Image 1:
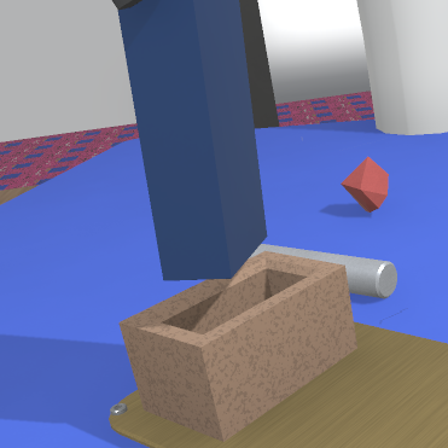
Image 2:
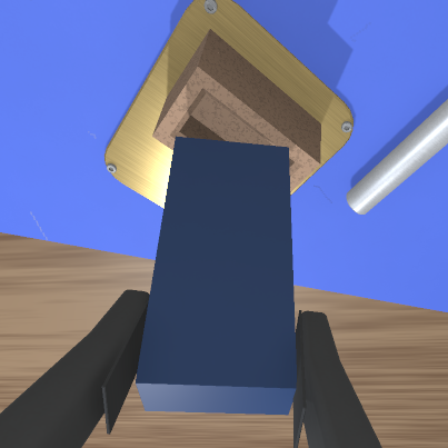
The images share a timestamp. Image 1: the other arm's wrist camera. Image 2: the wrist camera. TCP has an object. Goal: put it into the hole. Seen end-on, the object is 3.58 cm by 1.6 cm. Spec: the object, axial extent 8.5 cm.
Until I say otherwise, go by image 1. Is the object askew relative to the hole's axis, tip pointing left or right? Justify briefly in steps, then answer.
Tip at (219, 257)
50 mm back along its center line: (190, 48)
If it were straight, that would be at (174, 50)
The difference has a component of 15.9 px right
At about 4.53 px/mm, that's 15.9 / 4.53 = 3.5 mm
Its rear end leans asin(3.5 / 50) = 4° that way, so its tip points left
Final answer: left

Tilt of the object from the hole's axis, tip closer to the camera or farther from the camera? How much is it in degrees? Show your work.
If it were straight, the object would be seen about 71° from end-on
It's seen about 74° from end-on
Its rear end leans 74 - 71 = 3° farther from the camera, so its tip points closer to the camera
Final answer: closer, 3°

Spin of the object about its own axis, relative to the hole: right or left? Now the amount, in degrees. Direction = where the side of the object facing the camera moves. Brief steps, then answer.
Across its tip, its midline runs from (188, 258) to (251, 255)
Matched to the hole, that would run from (198, 253) to (241, 261)
So it's rolled about 33° right
Final answer: right, 33°

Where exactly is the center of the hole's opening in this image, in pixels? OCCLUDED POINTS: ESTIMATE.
(237, 292)

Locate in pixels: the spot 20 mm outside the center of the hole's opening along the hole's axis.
(221, 218)

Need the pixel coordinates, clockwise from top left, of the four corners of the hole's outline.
(156, 316), (265, 261), (311, 270), (204, 329)

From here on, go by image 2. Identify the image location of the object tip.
(232, 162)

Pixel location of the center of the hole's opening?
(237, 150)

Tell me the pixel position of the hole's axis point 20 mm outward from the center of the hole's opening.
(230, 187)

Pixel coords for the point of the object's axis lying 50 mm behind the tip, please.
(225, 281)

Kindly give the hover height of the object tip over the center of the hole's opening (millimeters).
10.3 mm

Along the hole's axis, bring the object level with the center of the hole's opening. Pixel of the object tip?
(235, 144)

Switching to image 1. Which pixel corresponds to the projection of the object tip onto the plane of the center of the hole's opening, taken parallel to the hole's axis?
(227, 294)

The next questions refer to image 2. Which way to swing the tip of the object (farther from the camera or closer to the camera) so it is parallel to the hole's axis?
farther

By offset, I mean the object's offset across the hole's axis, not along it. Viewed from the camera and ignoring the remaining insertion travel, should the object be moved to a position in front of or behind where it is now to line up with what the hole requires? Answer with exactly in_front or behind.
behind

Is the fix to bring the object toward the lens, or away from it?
Away from the lens, 2.2 mm.
